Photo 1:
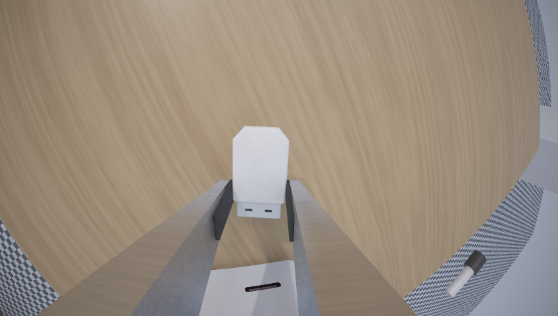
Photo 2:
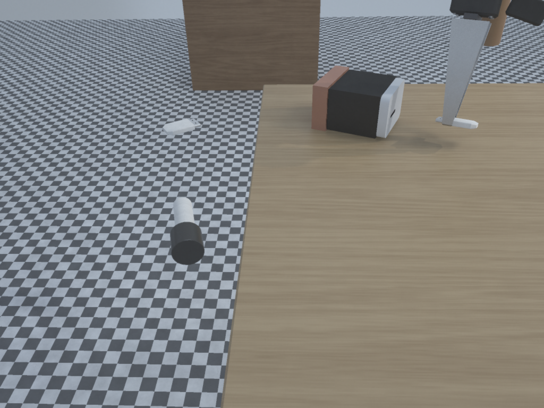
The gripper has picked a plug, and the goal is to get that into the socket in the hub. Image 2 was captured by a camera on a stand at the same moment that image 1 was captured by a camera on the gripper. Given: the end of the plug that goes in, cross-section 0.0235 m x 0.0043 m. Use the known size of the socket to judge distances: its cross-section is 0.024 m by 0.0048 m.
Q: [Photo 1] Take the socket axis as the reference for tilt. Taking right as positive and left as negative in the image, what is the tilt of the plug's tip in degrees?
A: -3°
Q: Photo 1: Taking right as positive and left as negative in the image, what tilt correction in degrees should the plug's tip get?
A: 3°
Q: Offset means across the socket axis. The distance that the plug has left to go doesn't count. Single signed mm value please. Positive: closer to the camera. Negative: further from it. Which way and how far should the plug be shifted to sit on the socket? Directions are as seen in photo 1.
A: -2
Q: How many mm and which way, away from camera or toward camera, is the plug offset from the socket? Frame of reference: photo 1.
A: 2 mm toward the camera.
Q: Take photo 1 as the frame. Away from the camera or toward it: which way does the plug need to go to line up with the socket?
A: away
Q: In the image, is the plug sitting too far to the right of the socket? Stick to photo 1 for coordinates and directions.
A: No
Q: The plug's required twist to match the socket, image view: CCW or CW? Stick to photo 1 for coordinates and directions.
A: CCW
